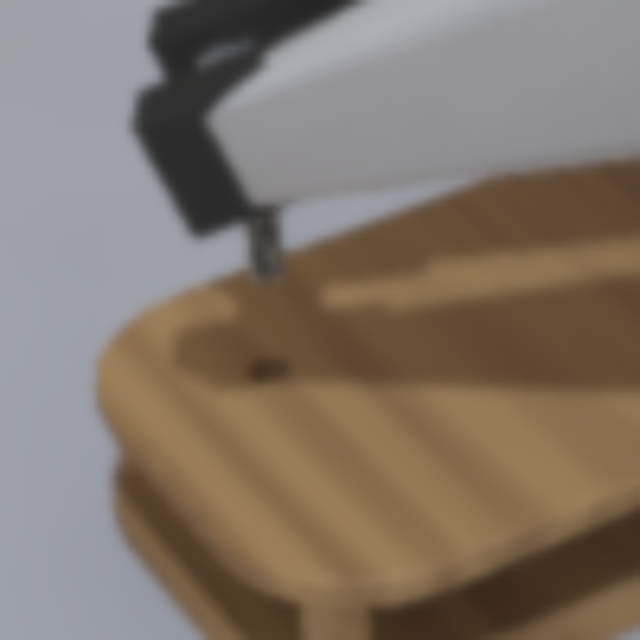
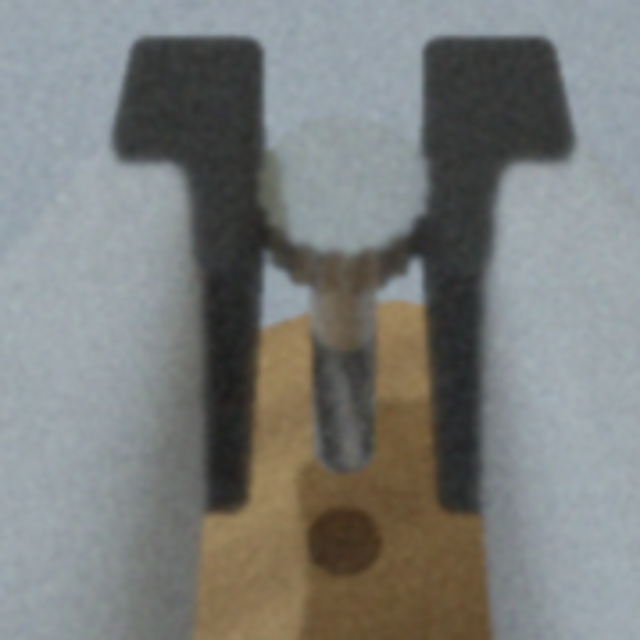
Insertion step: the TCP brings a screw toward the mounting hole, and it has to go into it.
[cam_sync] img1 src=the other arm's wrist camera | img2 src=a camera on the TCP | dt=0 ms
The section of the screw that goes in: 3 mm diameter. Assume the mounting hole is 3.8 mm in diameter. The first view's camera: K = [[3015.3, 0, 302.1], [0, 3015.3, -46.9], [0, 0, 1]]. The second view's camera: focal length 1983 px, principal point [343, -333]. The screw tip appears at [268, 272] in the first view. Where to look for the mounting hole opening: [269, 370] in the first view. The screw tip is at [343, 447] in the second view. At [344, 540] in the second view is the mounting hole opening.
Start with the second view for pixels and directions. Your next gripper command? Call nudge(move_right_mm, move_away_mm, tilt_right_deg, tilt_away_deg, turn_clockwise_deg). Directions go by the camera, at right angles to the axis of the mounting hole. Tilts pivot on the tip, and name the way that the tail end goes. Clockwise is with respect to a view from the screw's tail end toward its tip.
nudge(0.0, 0.9, 0, 0, 0)
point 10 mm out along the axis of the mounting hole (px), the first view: [256, 265]
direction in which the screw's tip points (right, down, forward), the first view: [0.10, 0.89, 0.44]
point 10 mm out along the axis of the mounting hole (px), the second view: [344, 421]
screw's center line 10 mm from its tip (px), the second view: [343, 313]
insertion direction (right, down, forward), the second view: [0.00, 0.81, 0.58]
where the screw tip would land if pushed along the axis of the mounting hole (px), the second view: [343, 557]
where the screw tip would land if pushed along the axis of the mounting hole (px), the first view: [280, 370]
